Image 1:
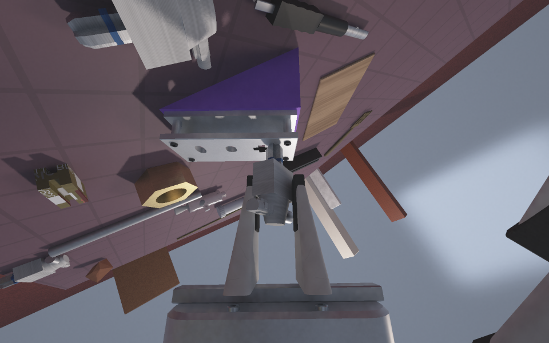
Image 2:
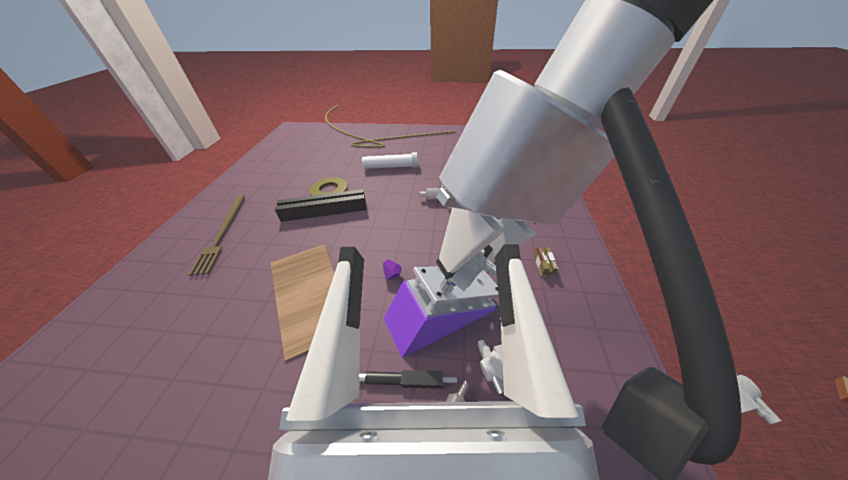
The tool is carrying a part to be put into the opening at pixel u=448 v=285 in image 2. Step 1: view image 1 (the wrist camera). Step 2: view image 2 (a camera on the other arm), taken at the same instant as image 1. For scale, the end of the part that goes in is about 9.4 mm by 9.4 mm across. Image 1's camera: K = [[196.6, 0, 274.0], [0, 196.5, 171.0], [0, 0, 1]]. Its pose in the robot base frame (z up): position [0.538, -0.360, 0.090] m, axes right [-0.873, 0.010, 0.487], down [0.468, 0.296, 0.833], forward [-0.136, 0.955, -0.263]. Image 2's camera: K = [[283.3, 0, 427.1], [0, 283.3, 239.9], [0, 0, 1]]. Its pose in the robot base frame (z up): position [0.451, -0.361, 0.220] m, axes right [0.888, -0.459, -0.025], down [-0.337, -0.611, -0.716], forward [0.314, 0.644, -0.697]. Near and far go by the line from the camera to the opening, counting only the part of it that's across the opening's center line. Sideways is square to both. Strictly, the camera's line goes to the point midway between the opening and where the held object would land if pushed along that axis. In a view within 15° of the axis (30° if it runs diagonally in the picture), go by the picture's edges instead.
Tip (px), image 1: [274, 145]
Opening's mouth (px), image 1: [261, 148]
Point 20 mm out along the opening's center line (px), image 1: [261, 180]
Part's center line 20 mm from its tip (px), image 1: [274, 178]
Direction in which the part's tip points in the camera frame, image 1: [-0.01, -0.93, 0.36]
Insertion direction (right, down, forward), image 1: [-0.01, -0.96, 0.30]
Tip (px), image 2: [444, 289]
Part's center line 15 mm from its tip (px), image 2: [454, 276]
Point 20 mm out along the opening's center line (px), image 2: [460, 265]
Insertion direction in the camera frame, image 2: [-0.41, 0.79, 0.46]
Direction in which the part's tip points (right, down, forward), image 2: [-0.43, 0.75, 0.51]
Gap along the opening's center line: 0.4 mm
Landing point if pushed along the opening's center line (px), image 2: [444, 290]
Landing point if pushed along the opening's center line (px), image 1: [274, 145]
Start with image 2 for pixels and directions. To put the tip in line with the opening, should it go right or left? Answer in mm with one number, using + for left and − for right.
-0.7
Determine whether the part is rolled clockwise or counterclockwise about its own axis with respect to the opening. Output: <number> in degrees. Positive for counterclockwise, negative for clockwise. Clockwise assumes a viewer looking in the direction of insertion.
27.2
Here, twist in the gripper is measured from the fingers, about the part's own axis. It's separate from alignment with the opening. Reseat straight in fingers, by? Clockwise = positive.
+27.2°
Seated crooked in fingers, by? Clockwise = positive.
-27.2°
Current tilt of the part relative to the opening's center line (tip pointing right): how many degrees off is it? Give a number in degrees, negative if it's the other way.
-2.8
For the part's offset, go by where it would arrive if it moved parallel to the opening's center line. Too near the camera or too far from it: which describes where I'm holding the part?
Too near the camera.
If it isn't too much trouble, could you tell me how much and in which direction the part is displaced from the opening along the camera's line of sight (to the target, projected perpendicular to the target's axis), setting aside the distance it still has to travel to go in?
9.0 mm toward the camera
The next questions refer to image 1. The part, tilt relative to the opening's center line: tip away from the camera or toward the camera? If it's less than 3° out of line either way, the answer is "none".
Away
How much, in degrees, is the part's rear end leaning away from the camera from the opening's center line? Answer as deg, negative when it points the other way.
-3.8
